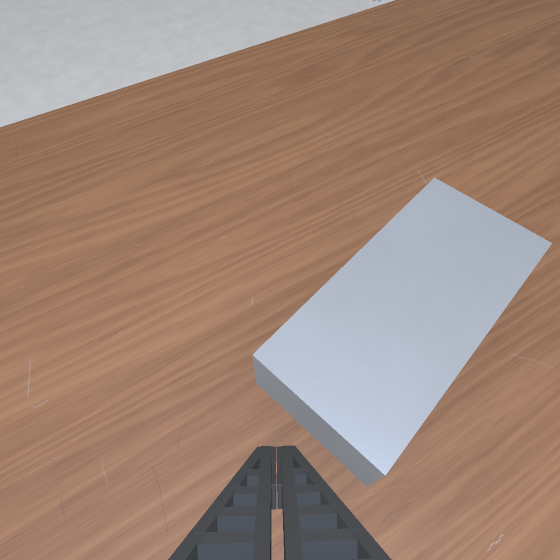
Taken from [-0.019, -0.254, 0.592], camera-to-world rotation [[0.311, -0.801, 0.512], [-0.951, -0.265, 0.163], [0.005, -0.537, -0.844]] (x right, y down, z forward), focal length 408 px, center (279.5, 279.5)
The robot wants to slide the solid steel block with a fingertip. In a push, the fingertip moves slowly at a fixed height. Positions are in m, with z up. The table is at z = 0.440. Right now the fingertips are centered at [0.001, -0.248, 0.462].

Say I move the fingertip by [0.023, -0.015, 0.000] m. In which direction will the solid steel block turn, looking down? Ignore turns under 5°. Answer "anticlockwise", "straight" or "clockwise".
straight

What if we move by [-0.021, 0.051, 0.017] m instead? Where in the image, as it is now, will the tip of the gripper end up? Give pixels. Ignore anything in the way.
[60, 464]

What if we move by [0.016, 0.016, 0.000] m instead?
[245, 389]

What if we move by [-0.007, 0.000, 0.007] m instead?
[269, 479]
